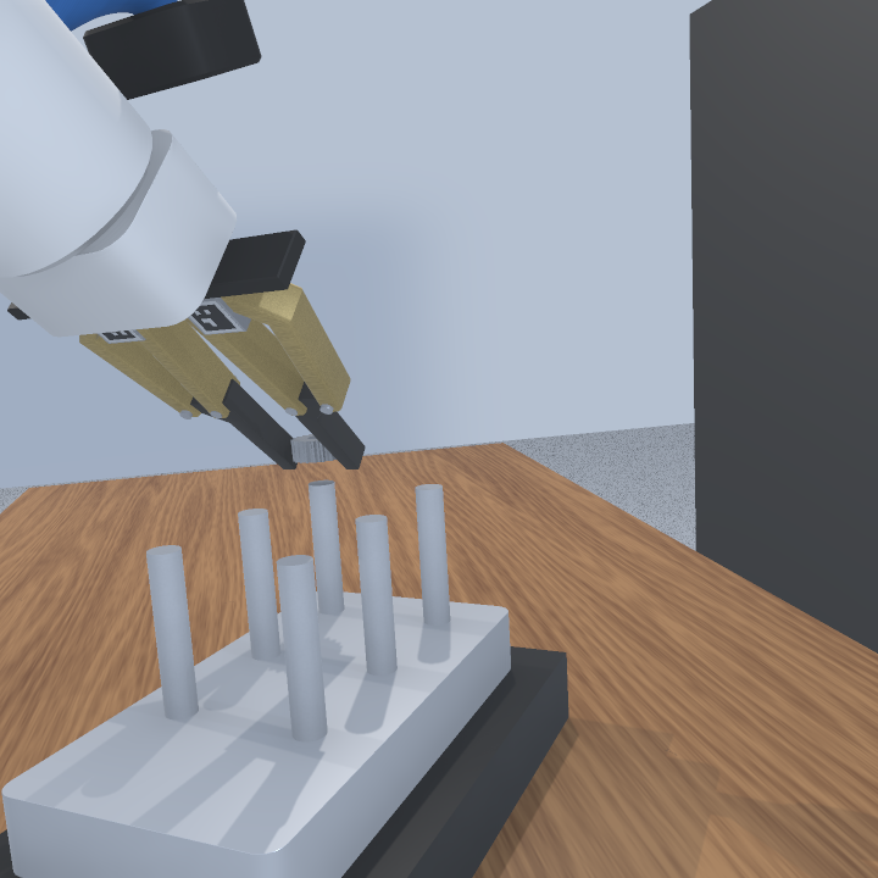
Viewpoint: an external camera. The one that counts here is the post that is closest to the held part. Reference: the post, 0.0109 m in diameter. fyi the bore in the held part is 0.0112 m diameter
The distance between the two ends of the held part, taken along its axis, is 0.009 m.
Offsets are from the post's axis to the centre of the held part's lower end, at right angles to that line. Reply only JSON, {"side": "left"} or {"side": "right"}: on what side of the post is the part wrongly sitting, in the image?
{"side": "right"}

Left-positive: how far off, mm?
-1.8 mm

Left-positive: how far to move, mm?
1.8 mm

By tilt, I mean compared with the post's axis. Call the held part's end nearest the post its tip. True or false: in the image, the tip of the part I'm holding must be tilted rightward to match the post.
False

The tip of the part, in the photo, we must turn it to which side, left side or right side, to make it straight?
left

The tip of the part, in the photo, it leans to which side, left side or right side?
right
